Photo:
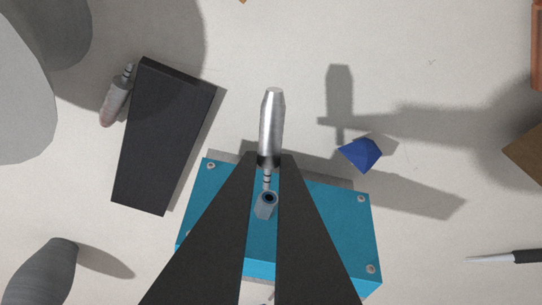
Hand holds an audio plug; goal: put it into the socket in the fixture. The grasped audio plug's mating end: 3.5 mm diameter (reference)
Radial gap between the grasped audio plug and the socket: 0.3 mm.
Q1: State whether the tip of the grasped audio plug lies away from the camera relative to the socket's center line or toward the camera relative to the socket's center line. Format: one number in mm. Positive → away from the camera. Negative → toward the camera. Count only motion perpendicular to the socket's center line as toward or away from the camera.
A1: +2
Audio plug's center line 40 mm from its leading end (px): (273, 108)
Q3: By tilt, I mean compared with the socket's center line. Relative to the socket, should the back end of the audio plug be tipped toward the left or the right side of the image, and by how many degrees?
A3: Toward the right side, 13 degrees
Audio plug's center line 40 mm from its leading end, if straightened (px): (289, 125)
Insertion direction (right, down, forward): [-0.24, 0.68, 0.69]
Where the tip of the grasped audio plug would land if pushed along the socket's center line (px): (264, 192)
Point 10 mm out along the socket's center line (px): (274, 184)
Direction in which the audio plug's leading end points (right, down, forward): [-0.08, 0.87, 0.49]
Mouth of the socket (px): (269, 197)
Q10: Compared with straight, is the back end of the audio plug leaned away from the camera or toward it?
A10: Away from the camera
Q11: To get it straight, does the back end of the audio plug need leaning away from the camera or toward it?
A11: Toward the camera
